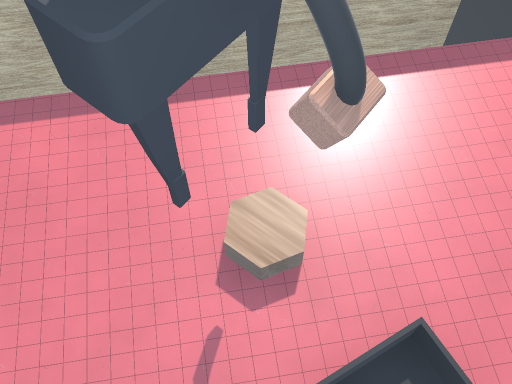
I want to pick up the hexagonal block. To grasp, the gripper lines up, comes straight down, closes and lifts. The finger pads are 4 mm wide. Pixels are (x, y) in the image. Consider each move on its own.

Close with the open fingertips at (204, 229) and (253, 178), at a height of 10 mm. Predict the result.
The fingers miss it, and close on air.

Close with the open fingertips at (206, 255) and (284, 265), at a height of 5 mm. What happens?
A finger hits the hexagonal block on the way in.
